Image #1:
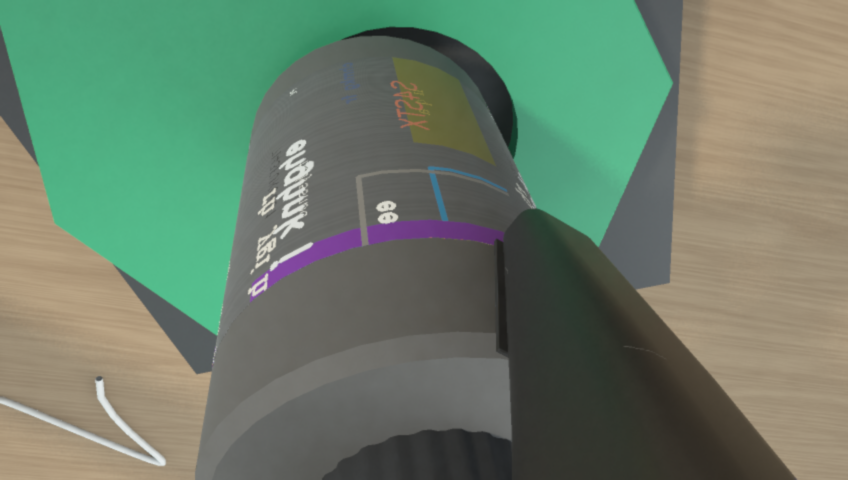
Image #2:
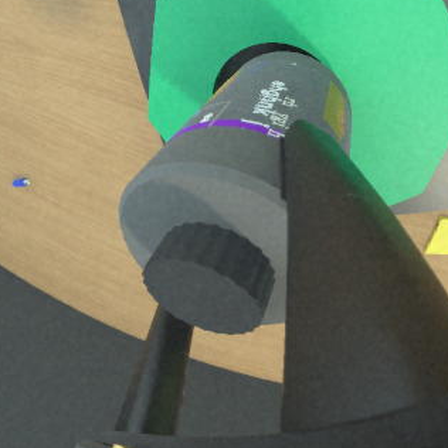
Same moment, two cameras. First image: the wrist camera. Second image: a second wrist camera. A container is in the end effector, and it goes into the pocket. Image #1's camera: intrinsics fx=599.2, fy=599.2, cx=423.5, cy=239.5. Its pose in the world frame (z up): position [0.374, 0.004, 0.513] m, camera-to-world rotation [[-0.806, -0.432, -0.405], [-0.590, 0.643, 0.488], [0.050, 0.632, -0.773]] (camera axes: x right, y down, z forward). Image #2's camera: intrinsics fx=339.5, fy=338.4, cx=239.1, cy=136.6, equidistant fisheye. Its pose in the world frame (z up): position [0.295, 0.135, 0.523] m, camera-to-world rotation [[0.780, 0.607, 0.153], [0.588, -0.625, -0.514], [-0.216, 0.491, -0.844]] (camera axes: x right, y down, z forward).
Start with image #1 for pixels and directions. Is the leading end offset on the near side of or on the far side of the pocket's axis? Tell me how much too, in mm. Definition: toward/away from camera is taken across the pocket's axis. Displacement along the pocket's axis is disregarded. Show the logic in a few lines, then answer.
Image #1: leading end at [374, 150], pocket at [399, 144]
Image #2: leading end at [286, 113], pocket at [274, 105]
Let g be the gap along the axis, d the offset away from image #1's camera, and s the offset to the right in image #1
s ≈ -6.7 mm
In image #1 it looks 1.3 mm out along the axis: 0.5 g + 0.86 d + 0.04 s = 1.3
In image #2 it looks 1.8 mm out along the axis: 0.43 g - 0.89 d + 0.16 s = 1.8
Solving: g = 4.7 mm, d = -0.9 mm
Answer: Near side, 0.9 mm
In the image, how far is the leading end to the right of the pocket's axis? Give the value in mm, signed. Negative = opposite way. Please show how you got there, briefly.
Leading end at [374, 150], pocket at [399, 144]
Gap along the axis ≈ 4.7 mm
Pushed straight in, it lands at [374, 141]
Its miss has a component of 25.0 px left
Scale that way ≈ 3.73 px/mm
Offset = 25.0 / 3.73 = 6.7 mm
Answer: -6.7
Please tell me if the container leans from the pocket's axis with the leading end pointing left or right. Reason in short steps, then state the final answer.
Leading end at [374, 150]
50 mm back along its center line: [393, 280]
If it were straight, that would be at [371, 281]
The difference has a component of 22.8 px right
At about 5.08 px/mm, that's 22.8 / 5.08 = 4.5 mm
Its rear end leans asin(4.5 / 50) = 5° that way, so its leading end points left
Answer: Left
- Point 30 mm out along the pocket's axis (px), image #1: [402, 211]
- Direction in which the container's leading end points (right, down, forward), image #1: [-0.14, -0.63, 0.77]
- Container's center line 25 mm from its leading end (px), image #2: [275, 138]
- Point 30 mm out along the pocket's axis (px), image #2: [265, 134]
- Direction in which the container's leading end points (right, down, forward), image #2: [0.30, -0.48, 0.82]
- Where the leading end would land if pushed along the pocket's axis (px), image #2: [287, 109]
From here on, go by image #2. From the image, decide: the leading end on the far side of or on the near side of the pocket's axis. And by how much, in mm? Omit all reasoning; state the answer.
Far side, 0.1 mm
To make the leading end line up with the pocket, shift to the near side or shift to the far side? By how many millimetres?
Near side, 0.1 mm
